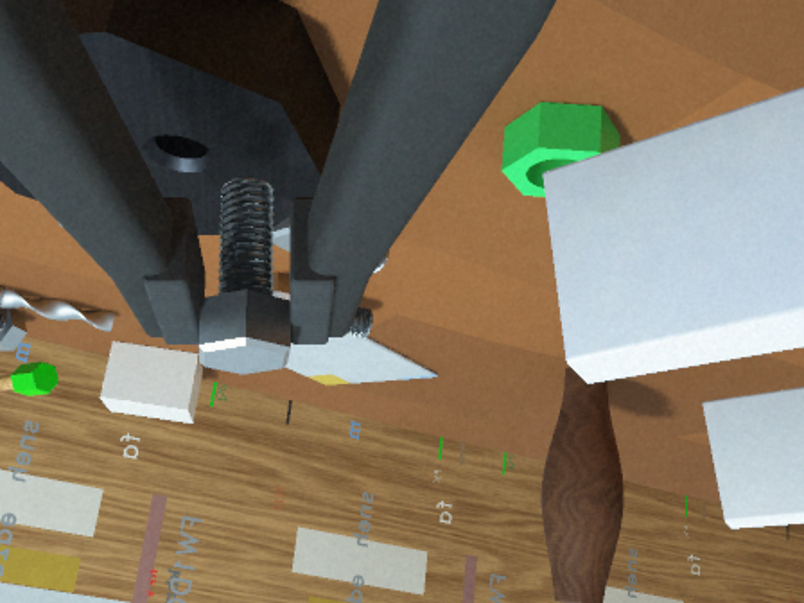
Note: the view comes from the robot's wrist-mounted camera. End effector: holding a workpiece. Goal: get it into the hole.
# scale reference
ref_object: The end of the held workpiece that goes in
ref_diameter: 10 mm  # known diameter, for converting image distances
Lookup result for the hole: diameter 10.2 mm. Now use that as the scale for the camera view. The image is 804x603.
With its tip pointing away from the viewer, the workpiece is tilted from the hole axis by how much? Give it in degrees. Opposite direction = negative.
+5
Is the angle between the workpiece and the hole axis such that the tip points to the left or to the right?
Left
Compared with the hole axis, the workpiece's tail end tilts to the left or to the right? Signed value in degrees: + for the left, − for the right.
-8
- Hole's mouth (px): [179, 154]
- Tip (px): [247, 188]
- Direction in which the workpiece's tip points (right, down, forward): [0.00, -0.92, 0.39]
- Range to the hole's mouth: 17.3 cm
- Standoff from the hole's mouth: 5.2 mm
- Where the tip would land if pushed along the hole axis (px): [251, 164]
